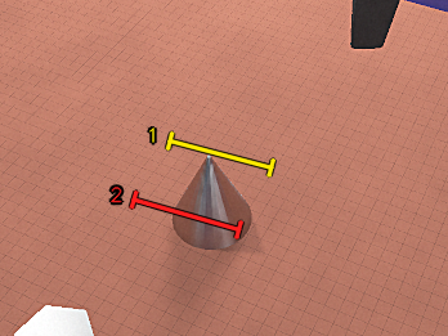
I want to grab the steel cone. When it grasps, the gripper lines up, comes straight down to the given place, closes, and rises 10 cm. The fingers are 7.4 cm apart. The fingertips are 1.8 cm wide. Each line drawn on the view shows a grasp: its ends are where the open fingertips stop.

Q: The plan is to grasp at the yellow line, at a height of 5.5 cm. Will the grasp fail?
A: Yes
